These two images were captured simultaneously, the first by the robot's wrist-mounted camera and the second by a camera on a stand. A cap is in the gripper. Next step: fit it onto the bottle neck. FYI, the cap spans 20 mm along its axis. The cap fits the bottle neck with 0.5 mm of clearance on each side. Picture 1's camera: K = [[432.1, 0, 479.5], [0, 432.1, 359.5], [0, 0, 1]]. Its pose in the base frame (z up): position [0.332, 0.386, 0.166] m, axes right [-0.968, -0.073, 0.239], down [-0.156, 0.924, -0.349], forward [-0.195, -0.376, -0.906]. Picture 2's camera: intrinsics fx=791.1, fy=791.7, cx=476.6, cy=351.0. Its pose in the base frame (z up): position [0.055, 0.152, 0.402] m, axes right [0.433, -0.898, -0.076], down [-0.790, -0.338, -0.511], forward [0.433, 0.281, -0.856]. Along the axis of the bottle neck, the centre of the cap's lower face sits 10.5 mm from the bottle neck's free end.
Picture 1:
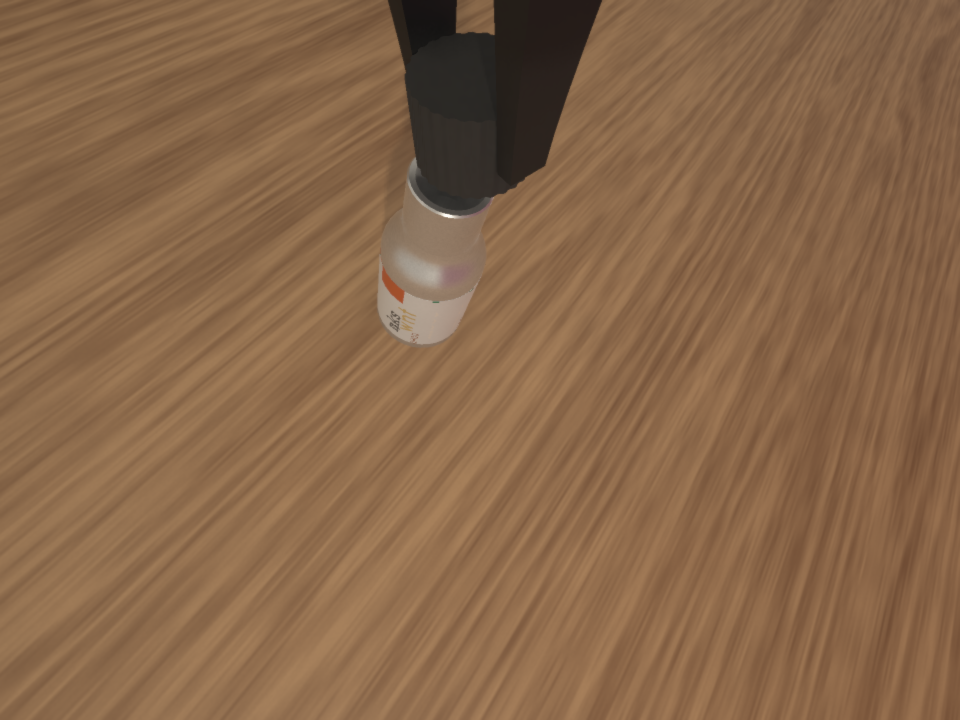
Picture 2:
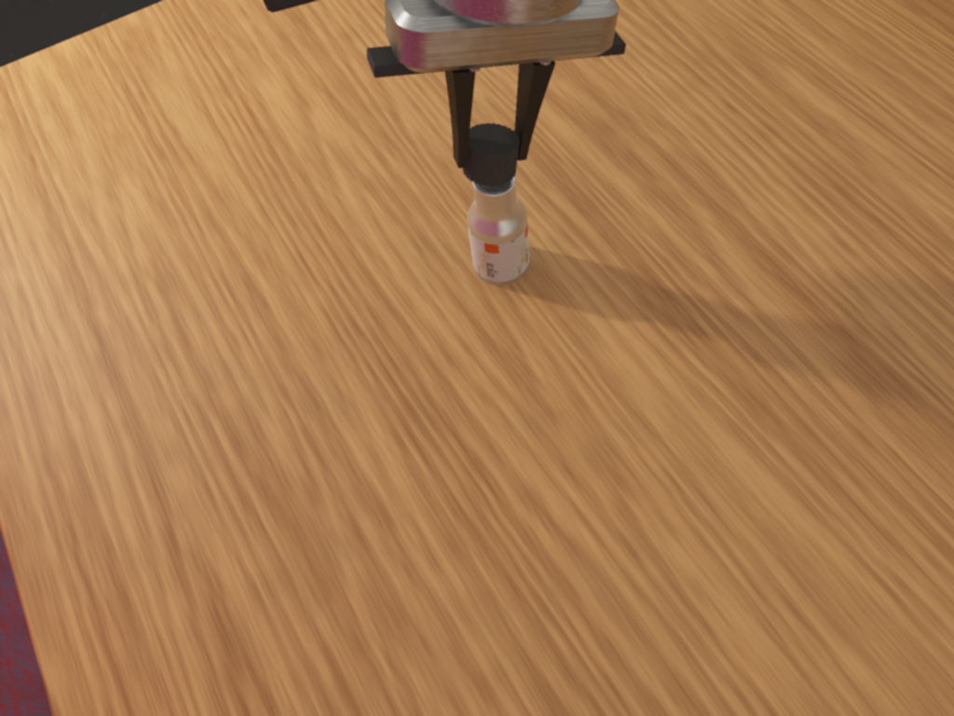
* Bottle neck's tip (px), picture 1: [452, 180]
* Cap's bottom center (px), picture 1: [474, 154]
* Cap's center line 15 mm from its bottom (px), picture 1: [474, 96]
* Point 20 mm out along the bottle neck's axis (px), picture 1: [468, 116]
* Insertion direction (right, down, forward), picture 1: [-0.24, 0.35, 0.91]
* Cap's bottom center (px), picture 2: [489, 170]
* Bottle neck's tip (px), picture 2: [494, 179]
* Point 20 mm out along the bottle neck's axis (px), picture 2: [492, 152]
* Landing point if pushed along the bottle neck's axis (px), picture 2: [490, 183]
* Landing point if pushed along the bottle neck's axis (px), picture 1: [465, 185]

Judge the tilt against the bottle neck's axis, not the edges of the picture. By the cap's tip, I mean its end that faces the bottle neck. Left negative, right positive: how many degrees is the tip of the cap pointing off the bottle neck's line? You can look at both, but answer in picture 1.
13°

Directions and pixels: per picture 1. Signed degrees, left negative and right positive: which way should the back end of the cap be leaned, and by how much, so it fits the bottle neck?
+13°

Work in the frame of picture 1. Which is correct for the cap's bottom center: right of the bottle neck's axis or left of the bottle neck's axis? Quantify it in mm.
Right, 4 mm

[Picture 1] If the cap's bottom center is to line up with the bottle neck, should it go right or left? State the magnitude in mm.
Left, 4 mm

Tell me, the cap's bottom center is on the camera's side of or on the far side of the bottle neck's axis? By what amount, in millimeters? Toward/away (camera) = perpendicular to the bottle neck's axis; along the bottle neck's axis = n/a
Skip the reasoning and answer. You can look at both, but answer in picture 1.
0 mm
